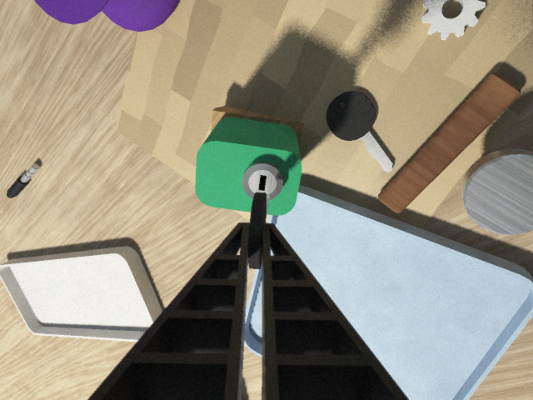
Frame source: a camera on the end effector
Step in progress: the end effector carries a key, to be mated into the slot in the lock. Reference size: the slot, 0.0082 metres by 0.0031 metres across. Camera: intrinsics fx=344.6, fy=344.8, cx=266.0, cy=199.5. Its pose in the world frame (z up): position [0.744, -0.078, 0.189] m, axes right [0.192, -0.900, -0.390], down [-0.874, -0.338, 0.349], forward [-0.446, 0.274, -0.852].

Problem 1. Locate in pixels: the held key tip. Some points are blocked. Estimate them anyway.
x=266, y=197
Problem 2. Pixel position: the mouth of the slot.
x=262, y=182
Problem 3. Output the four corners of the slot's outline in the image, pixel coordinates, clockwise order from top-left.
x=260, y=174, x=266, y=175, x=264, y=190, x=258, y=190
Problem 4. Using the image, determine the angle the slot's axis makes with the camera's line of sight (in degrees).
23
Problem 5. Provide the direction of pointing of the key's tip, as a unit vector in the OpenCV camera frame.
[0.08, -0.31, 0.95]
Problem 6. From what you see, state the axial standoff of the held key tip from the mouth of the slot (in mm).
8.4
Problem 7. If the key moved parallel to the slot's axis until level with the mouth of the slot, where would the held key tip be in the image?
x=267, y=190
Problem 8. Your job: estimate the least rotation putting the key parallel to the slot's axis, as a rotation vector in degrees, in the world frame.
[4, -6, -2]
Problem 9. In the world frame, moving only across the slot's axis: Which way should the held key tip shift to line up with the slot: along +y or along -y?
+y
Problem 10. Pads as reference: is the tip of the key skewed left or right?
right
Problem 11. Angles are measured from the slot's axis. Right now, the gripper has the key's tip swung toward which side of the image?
Right
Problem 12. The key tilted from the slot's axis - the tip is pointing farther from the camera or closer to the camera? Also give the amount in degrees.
7 deg farther
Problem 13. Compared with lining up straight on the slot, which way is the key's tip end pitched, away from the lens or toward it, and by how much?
Away from the lens, 7°
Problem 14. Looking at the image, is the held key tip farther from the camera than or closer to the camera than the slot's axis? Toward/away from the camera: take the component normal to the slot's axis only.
farther
